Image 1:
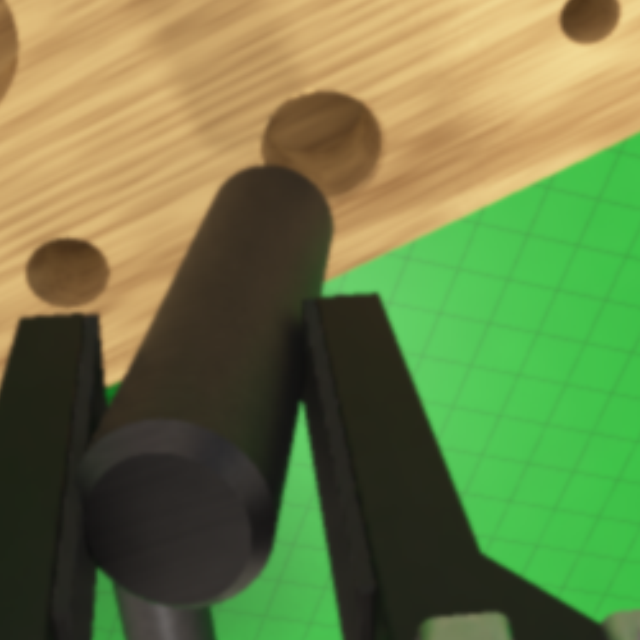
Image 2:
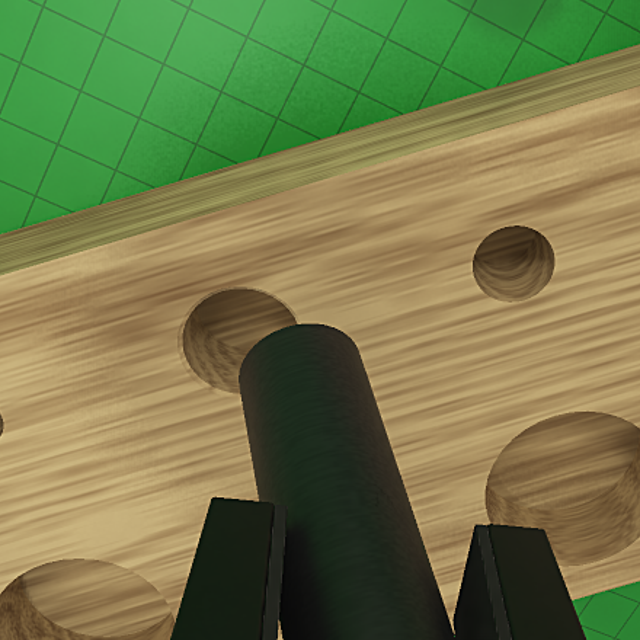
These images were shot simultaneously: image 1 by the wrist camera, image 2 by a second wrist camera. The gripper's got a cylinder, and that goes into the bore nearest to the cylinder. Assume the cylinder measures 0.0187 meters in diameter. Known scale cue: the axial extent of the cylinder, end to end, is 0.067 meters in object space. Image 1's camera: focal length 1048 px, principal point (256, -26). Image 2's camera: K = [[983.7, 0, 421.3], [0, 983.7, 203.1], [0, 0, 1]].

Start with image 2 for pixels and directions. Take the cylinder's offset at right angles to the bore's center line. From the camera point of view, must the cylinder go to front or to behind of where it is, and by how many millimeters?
To behind, 4.5 mm
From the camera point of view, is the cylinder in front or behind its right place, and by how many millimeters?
In front, 4.5 mm
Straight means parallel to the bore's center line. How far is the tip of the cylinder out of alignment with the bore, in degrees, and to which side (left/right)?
13 degrees, left
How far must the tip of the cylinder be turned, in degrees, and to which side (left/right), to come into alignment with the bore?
13 degrees, right
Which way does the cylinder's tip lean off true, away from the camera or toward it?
Toward
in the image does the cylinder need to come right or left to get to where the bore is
left
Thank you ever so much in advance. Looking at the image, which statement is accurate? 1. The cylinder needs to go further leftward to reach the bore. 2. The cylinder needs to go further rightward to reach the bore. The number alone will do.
1
